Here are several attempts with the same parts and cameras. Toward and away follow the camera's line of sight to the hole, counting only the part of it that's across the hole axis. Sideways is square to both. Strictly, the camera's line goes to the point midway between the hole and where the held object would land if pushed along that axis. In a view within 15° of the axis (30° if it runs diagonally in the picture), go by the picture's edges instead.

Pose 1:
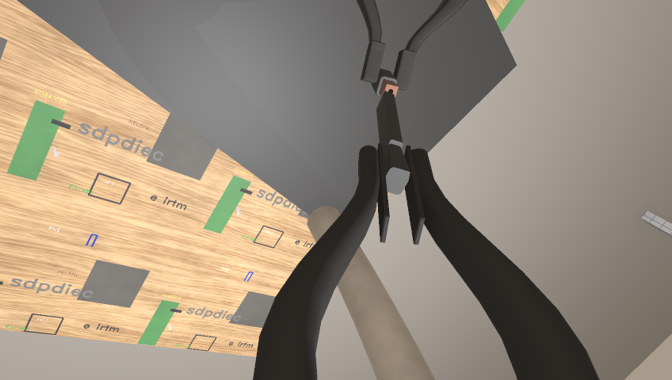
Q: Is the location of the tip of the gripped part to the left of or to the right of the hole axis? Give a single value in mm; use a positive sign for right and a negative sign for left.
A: -2.4
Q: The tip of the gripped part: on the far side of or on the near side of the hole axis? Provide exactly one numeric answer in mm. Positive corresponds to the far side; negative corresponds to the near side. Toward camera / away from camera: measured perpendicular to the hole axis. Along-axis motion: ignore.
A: -1.7
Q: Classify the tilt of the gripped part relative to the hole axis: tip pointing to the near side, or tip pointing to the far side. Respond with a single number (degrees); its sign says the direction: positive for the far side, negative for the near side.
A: -6
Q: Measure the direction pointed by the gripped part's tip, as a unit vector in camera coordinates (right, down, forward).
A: [0.04, -0.62, 0.78]
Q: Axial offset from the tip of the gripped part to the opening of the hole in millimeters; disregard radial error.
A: 0.5 mm

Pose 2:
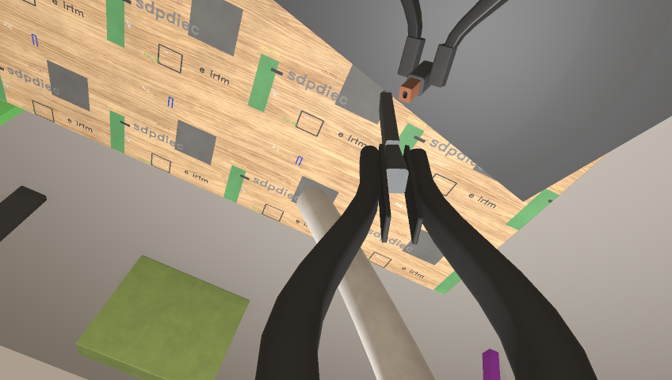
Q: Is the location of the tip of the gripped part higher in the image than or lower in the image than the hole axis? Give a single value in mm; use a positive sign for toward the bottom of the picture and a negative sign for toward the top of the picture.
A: -7.2
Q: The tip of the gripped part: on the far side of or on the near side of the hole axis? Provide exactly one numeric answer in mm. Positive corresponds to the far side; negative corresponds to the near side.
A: 2.9
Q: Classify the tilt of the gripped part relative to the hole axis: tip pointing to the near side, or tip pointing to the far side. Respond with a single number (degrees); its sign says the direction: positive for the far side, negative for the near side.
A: 23
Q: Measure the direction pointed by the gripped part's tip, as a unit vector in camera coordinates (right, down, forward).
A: [0.04, -0.62, 0.78]
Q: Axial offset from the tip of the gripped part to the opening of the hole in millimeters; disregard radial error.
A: 7.2 mm

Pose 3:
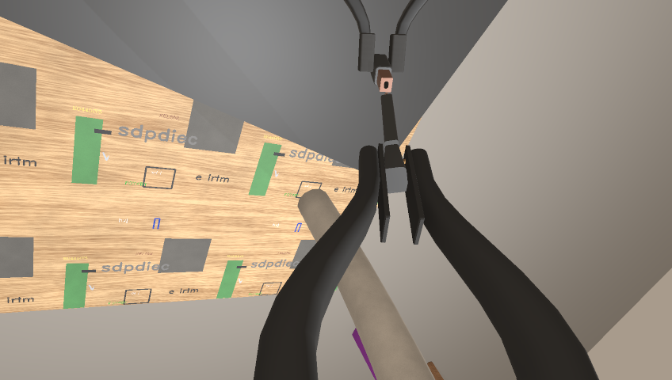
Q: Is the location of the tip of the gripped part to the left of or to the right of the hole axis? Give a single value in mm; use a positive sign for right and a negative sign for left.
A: -1.7
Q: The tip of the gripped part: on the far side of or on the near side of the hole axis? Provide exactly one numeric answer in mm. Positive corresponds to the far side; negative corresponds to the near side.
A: -1.8
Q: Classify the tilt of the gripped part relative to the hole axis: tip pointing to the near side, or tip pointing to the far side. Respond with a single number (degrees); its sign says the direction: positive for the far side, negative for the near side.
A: 4
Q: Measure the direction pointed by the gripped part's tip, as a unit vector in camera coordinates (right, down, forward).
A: [0.06, -0.60, 0.80]
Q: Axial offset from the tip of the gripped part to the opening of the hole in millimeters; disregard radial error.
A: 14.3 mm

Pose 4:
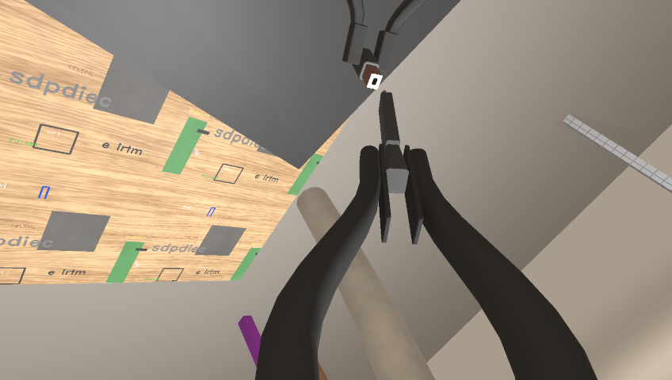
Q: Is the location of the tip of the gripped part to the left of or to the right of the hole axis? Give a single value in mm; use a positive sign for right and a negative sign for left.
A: 1.1
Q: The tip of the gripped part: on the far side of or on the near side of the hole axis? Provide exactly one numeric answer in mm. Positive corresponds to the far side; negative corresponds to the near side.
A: 1.3
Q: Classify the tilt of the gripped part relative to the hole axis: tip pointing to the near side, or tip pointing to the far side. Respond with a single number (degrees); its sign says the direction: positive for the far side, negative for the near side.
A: 9
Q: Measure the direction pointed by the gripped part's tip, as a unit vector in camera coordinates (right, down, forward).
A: [0.04, -0.62, 0.78]
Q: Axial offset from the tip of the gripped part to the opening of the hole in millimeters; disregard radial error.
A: 11.3 mm

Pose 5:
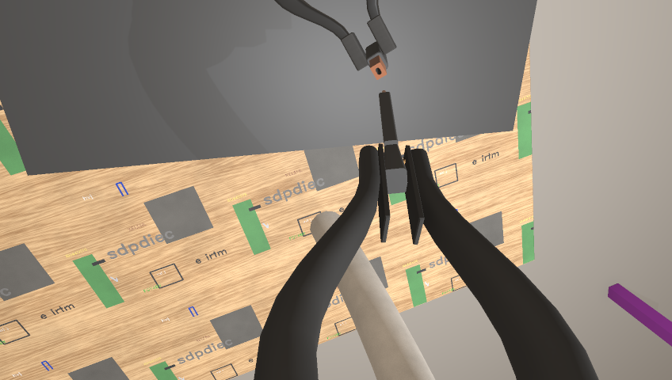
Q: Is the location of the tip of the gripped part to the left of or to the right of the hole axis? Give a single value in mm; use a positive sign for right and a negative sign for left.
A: 1.0
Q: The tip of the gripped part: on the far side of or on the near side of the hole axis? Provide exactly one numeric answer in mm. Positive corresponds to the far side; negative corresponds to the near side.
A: 2.5
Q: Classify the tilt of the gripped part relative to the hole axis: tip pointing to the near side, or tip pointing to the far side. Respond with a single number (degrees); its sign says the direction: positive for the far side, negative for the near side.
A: -1
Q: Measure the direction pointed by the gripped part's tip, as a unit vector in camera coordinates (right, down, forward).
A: [0.04, -0.62, 0.78]
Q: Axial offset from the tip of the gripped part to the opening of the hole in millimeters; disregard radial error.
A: 21.7 mm

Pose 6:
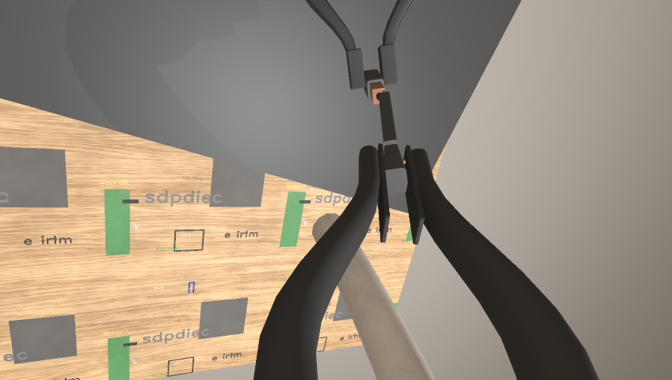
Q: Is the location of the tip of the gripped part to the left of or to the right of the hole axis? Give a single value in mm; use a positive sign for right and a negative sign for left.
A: 2.7
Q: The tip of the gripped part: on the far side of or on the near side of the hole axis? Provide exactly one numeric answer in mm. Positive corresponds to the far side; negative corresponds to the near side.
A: -0.5
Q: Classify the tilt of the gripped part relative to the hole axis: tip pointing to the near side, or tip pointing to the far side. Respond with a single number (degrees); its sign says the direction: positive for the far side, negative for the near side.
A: -5
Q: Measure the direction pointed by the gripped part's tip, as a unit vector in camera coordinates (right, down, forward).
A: [0.04, -0.62, 0.78]
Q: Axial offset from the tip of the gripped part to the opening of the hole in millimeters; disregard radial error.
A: 1.1 mm

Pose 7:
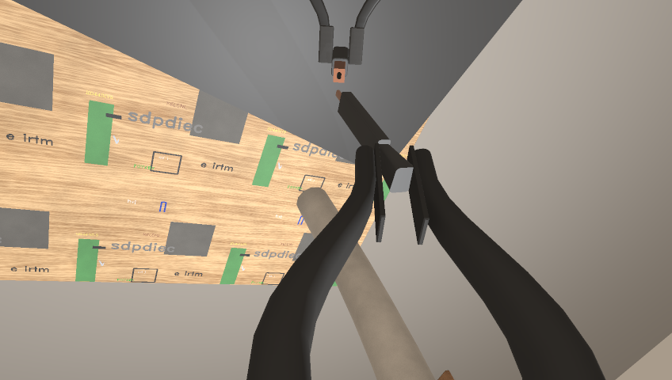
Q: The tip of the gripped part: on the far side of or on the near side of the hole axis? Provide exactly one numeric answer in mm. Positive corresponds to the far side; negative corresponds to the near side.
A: -3.1
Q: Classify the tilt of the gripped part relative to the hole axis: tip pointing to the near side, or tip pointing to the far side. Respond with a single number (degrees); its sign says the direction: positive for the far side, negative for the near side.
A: 0
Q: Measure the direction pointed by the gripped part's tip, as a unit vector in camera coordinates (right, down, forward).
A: [-0.32, -0.61, 0.73]
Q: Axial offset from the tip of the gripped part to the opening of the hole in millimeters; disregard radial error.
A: 27.5 mm

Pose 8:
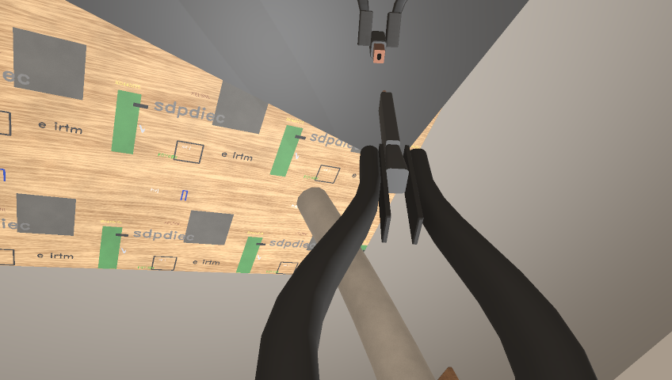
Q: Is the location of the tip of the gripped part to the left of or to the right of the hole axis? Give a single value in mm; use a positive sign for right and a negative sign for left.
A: 0.0
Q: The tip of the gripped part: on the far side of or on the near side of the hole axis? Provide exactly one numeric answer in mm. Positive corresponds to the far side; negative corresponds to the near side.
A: 0.0
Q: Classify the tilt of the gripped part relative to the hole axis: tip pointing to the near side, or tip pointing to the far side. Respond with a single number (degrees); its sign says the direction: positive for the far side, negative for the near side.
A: 0
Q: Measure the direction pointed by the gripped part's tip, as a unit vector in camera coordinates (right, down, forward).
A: [0.04, -0.62, 0.78]
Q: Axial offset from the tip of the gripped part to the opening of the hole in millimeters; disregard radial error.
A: 47.2 mm
